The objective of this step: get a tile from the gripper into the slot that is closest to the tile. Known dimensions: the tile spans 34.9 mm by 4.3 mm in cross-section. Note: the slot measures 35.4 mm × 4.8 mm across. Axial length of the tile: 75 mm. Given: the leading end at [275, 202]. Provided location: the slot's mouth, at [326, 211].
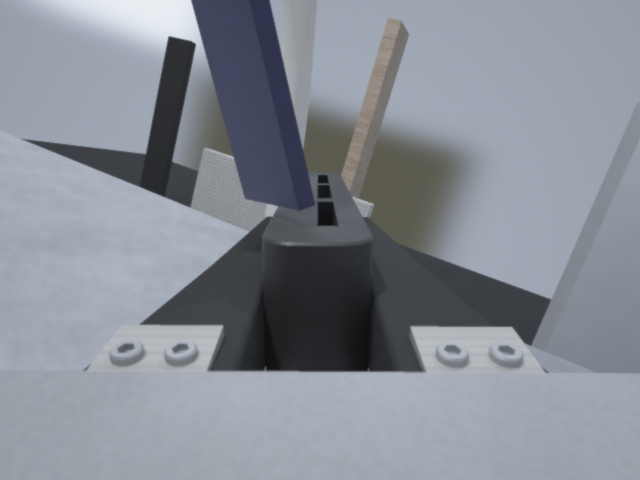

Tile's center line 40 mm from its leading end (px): [233, 34]
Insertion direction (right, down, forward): [-0.01, 0.97, 0.25]
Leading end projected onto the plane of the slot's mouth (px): [275, 214]

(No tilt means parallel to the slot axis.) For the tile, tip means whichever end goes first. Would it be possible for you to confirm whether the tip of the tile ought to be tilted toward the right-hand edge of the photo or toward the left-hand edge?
It ought to be tilted toward the left-hand edge.

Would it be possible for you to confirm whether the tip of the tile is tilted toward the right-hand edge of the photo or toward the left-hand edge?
It is tilted toward the right-hand edge.

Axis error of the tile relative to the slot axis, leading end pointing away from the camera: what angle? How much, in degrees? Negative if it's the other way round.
+2

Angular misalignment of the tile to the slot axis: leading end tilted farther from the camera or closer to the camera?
Farther

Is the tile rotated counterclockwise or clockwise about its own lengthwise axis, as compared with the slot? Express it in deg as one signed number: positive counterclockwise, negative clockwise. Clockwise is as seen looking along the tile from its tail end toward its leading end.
+30

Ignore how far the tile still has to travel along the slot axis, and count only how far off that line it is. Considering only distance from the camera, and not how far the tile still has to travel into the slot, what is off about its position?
It is too close to the camera

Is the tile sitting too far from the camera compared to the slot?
No

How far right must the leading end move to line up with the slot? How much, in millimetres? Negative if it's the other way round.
+13.3
